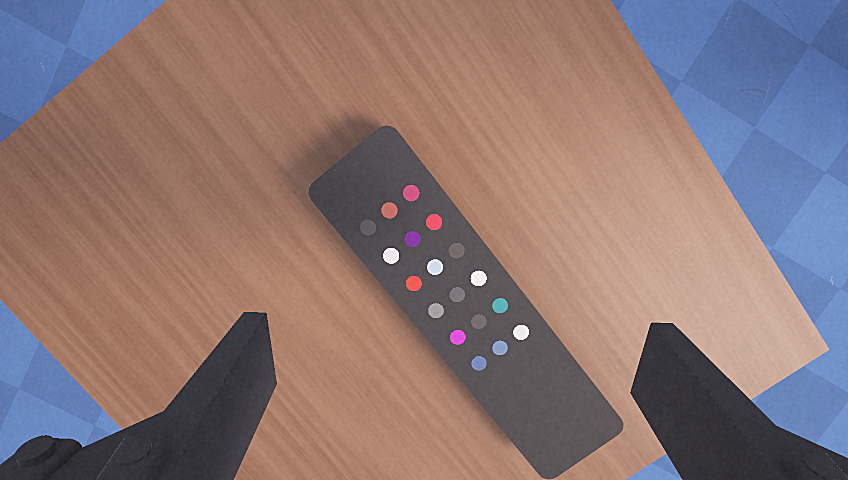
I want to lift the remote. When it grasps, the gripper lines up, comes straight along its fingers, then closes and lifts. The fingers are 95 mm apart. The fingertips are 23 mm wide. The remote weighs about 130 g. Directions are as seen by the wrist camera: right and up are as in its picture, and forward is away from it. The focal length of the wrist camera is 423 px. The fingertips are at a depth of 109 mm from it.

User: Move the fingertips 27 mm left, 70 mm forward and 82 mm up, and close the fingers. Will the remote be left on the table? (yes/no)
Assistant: yes

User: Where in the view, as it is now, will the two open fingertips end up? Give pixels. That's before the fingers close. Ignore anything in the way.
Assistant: (267, 113) and (492, 120)

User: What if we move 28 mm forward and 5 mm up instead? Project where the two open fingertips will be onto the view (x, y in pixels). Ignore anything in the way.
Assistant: (303, 312) and (595, 319)

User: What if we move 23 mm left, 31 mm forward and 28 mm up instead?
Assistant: (235, 239) and (522, 247)

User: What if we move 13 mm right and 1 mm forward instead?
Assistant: (322, 349) and (685, 358)

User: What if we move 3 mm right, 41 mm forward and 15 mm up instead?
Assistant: (322, 278) and (589, 285)

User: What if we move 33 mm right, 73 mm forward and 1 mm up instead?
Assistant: (408, 304) and (629, 310)

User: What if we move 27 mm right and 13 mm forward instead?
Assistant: (380, 338) and (709, 347)

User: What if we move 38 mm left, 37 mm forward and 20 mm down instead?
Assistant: (201, 381) and (477, 388)

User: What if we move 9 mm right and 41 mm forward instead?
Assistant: (340, 319) and (606, 326)
